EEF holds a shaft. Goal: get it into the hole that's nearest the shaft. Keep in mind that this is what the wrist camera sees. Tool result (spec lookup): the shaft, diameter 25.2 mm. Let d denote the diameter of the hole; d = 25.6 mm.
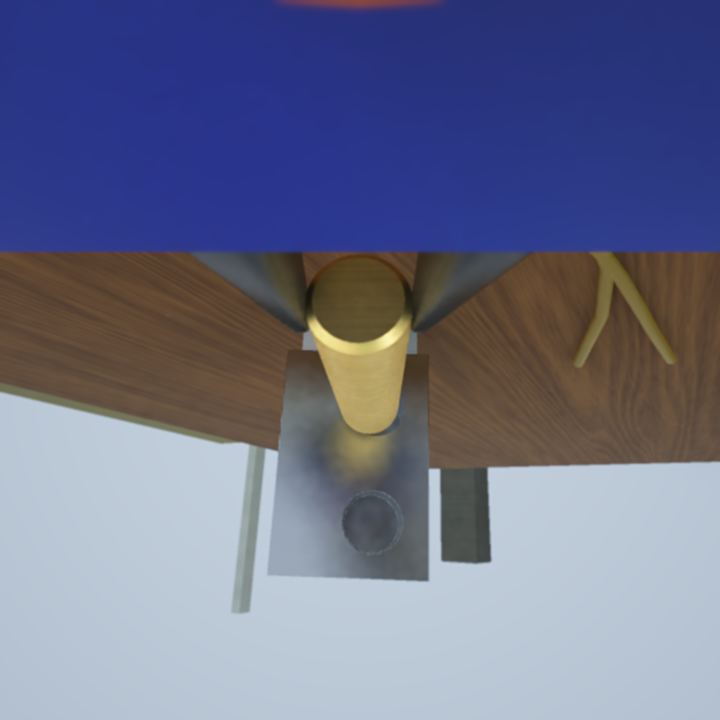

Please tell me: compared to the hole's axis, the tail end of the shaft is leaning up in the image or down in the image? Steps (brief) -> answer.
Leading end at (369, 406)
50 mm back along its center line: (366, 375)
If it were straight, that would be at (371, 372)
The difference has a component of 3.6 px down in the image
At about 2.74 px/mm, that's 3.6 / 2.74 = 1.3 mm
Its tail end leans asin(1.3 / 50) = 1° that way, so its leading end points up in the image
=> Down
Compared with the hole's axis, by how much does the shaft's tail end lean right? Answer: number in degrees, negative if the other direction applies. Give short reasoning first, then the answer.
Leading end at (369, 406)
50 mm back along its center line: (366, 375)
If it were straight, that would be at (371, 372)
The difference has a component of 5.6 px left
At about 2.86 px/mm, that's 5.6 / 2.86 = 2.0 mm
Its tail end leans asin(2.0 / 50) = 2° that way, so its leading end points right
=> -2
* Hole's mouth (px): (375, 407)
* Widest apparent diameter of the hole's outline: 57 px
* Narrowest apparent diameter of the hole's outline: 55 px
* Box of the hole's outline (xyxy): [347, 380, 404, 435]
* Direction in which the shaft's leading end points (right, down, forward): [0.04, 0.30, 0.95]
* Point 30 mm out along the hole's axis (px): (378, 389)
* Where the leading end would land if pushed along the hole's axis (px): (369, 407)
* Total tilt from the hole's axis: 3°
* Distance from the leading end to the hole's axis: 3.0 mm
